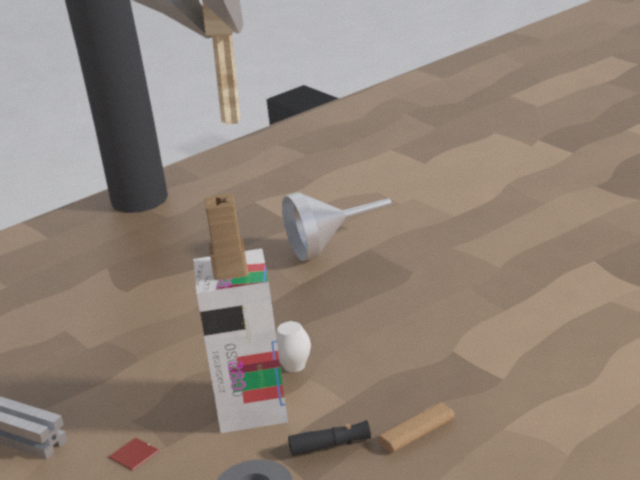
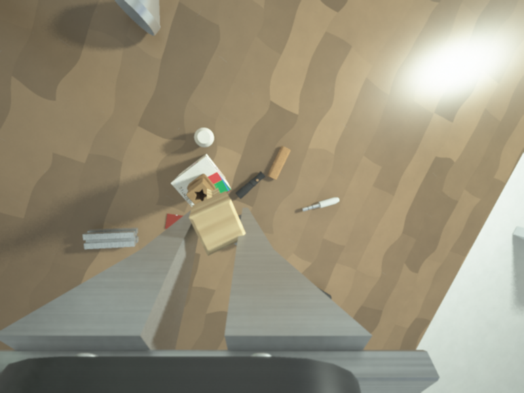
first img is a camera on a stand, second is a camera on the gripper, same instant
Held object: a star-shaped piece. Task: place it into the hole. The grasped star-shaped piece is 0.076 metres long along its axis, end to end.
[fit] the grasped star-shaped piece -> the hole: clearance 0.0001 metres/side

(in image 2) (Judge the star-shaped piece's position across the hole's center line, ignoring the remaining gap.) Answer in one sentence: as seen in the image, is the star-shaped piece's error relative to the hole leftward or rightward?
Its error is rightward.
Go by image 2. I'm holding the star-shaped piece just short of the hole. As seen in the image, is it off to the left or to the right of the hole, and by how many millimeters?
To the right, 9.8 mm
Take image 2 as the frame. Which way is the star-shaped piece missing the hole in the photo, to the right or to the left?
It's missing it to the right.
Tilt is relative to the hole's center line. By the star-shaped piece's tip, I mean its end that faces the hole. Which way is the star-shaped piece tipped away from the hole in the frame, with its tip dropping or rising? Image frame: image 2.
dropping
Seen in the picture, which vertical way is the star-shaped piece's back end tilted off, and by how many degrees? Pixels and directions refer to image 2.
Up, 3.0°
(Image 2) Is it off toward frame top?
Yes
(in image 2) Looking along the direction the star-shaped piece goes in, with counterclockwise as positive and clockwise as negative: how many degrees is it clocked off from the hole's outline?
-14.7°
